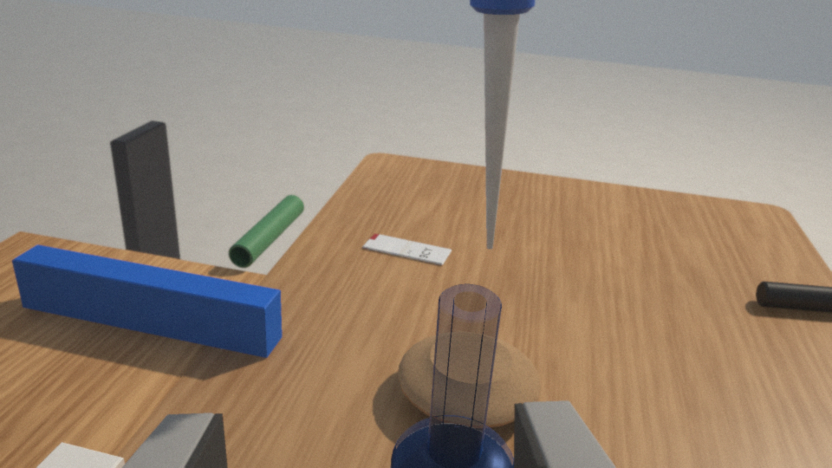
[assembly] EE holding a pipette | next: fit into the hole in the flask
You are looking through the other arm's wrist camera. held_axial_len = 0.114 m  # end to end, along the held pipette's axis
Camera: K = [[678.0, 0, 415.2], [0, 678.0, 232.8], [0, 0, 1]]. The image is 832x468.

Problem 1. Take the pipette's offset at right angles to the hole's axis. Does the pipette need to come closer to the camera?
No.
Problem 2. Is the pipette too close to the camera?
Yes.
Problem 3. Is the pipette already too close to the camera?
Yes
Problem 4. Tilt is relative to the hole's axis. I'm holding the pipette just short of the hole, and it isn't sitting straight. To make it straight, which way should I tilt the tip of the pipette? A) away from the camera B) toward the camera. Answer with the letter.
A
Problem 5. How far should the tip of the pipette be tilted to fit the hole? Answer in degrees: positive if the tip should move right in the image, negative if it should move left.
-3.4°
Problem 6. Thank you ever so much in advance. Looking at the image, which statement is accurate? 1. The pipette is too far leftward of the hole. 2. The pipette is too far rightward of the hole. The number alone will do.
2
